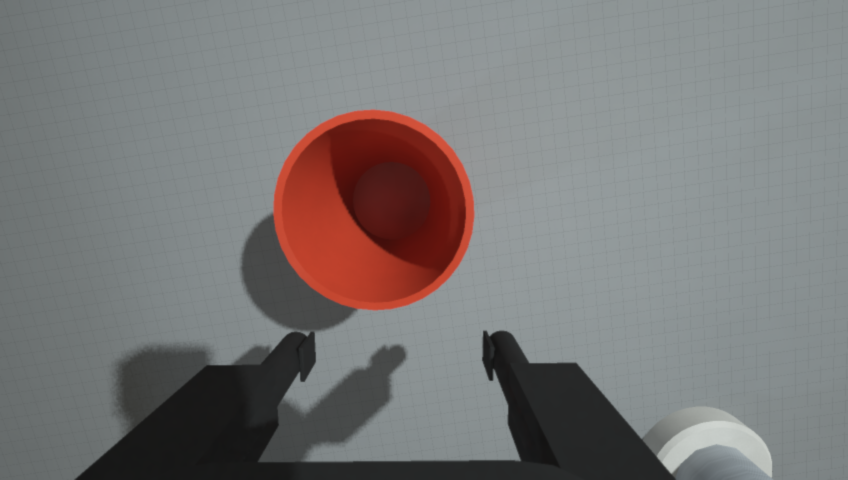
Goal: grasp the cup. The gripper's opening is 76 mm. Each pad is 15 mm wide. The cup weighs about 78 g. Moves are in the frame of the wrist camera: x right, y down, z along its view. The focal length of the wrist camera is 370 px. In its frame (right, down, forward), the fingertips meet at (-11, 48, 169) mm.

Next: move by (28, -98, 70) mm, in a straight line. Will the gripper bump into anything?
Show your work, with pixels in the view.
Path of the gripper's tip: (399, 345) to (450, 163)
Height above the table: 96 mm to 11 mm
After 27 mm, a finger hits the cup at (327, 291).
Answer: Yes.

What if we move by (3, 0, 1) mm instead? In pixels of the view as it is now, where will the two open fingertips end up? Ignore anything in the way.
(322, 345) and (487, 344)

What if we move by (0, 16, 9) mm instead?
(321, 373) and (479, 372)

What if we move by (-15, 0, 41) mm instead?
(310, 325) and (444, 324)

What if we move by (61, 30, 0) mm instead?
(450, 413) and (616, 412)

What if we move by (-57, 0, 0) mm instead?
(190, 346) and (357, 345)

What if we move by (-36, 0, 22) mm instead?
(257, 333) and (405, 333)

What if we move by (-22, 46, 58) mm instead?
(306, 394) and (431, 393)

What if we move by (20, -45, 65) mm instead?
(378, 245) and (498, 245)
